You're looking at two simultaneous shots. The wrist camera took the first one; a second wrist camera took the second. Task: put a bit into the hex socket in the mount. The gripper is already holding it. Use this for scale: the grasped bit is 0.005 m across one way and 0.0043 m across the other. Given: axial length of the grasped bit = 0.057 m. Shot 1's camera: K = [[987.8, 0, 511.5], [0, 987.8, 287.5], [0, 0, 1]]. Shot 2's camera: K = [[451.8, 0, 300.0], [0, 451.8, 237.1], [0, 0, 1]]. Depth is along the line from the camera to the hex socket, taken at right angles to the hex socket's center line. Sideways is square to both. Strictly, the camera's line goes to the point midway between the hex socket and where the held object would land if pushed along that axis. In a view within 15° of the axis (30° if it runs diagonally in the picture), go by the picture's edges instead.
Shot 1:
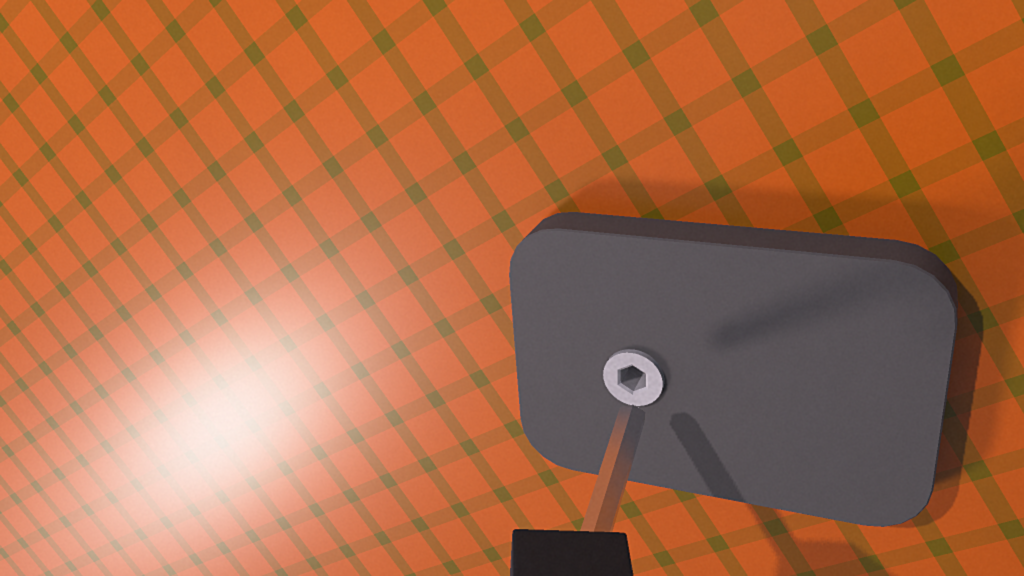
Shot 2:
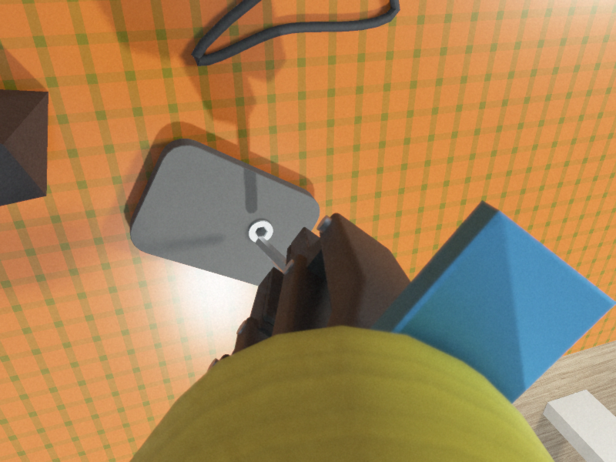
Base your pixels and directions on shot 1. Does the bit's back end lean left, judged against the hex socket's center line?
No
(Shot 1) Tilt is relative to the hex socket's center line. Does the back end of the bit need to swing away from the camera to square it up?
No
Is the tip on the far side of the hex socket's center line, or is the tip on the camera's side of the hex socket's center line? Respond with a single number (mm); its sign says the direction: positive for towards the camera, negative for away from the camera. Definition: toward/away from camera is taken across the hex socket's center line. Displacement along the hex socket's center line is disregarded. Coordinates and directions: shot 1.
1
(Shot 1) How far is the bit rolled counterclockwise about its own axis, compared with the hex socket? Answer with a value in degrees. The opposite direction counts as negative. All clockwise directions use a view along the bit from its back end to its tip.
-7
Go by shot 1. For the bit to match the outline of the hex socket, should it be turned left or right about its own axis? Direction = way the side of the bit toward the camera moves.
Left
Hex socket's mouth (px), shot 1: (632, 379)
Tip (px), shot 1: (632, 413)
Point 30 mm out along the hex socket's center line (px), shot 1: (577, 478)
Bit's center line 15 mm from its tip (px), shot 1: (611, 481)
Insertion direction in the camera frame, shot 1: [0.38, -0.43, 0.82]
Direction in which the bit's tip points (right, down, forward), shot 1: [0.31, -0.63, 0.71]
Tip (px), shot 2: (260, 242)
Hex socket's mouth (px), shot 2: (261, 232)
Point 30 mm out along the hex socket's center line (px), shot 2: (279, 269)
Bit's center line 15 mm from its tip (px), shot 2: (271, 253)
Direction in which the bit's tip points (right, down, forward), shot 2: [-0.37, -0.28, 0.88]
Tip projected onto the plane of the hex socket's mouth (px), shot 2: (254, 230)
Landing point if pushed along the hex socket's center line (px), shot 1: (649, 381)
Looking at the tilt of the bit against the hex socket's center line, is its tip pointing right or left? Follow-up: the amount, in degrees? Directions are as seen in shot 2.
8° left
